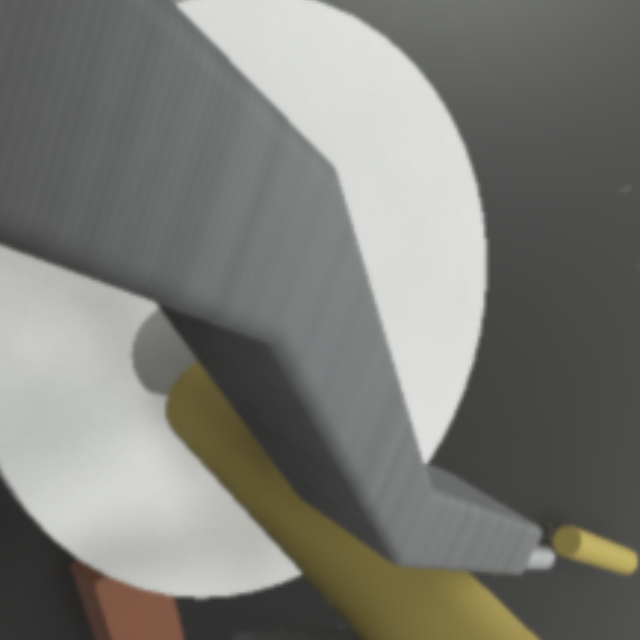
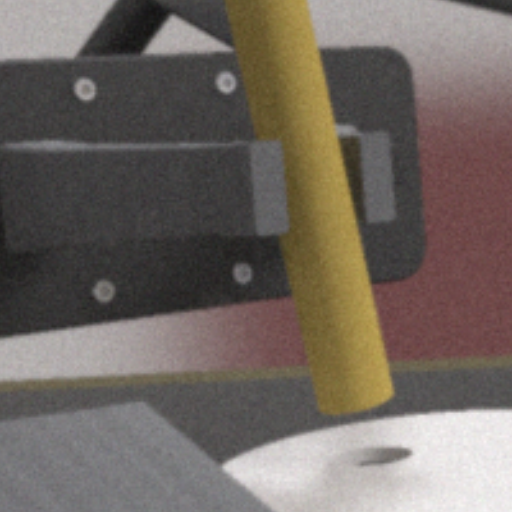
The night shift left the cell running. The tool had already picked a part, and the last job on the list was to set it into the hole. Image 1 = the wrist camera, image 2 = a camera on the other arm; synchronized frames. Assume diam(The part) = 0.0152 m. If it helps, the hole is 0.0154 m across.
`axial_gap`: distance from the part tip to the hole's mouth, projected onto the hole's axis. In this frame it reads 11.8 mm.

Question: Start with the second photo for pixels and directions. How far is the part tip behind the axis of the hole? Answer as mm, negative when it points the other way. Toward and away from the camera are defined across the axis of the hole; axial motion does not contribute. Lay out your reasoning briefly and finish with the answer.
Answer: The second photo: tip at [356, 400], hole at [375, 455]
The first photo: tip at [216, 401], hole at [182, 354]
Let g be the gap along the axis, d the offset away from the second photo's camera, and s the offset to the right in the second photo
s ≈ -3.1 mm
In the second photo it looks 11.3 mm out along the axis: 0.97 g + 0.24 d = 11.3
In the first photo it looks 6.8 mm out along the axis: 0.6 g - 0.77 d + 0.24 s = 6.8
Solving: g = 11.8 mm, d = -0.6 mm
Final answer: -0.6
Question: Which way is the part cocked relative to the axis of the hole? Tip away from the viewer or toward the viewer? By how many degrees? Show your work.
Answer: If it were straight, the part would be seen about 78° from end-on
It's seen about 73° from end-on
Its rear end leans 78 - 73 = 5° toward the viewer, so its tip points away from the viewer
Final answer: Away, 5°
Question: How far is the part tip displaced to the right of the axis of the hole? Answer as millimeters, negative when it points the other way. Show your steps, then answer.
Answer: Tip at [356, 400], hole at [375, 455]
Gap along the axis ≈ 11.8 mm
Pushed straight in, it lands at [359, 457]
Its miss has a component of 15.5 px to the left
Scale that way ≈ 4.99 px/mm
Offset = 15.5 / 4.99 = 3.1 mm
Final answer: -3.1
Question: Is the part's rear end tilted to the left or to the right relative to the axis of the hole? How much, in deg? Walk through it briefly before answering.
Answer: Tip at [356, 400]
50 mm back along its center line: [301, 158]
If it were straight, that would be at [340, 151]
The difference has a component of 38.7 px to the left
At about 5.16 px/mm, that's 38.7 / 5.16 = 7.5 mm
Its rear end leans asin(7.5 / 50) = 9° that way, so its tip points to the right
Final answer: Left, 9°
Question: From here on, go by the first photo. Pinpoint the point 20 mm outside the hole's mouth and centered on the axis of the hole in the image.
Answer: [264, 406]
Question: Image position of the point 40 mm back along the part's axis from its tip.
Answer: [386, 575]
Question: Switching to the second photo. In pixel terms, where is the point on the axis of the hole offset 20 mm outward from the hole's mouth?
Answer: [369, 358]
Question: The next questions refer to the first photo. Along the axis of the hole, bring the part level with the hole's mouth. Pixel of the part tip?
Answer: [169, 370]
